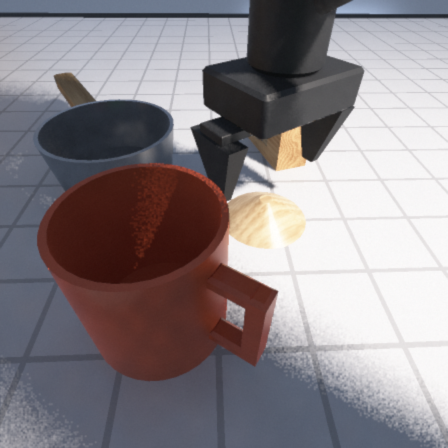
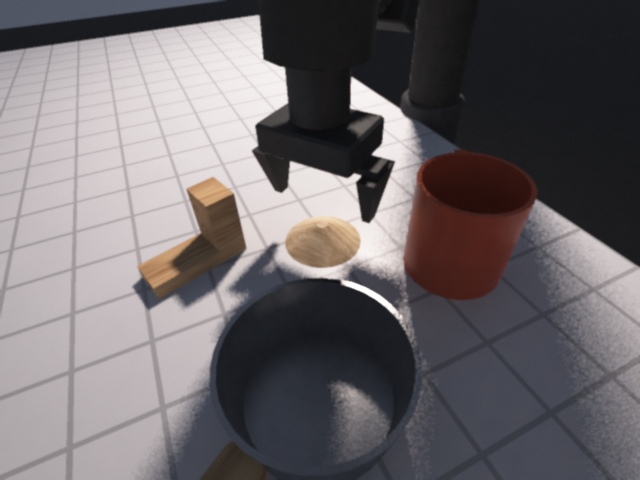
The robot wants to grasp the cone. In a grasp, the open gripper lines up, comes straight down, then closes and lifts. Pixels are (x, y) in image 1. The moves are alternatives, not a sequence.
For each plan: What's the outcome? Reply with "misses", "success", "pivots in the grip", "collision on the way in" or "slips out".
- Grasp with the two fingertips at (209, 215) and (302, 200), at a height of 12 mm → slips out
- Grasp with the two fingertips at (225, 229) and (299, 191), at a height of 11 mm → slips out
